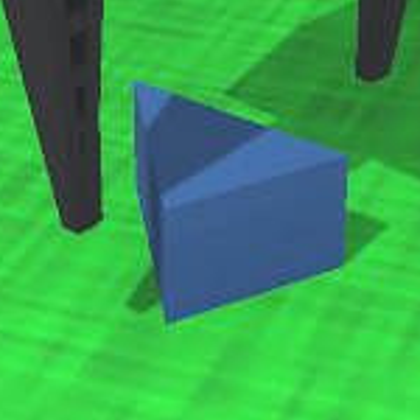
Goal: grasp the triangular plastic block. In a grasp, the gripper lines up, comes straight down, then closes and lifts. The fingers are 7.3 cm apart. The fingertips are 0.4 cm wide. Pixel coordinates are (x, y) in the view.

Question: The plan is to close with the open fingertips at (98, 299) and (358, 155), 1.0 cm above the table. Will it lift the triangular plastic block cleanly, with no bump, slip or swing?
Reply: Yes
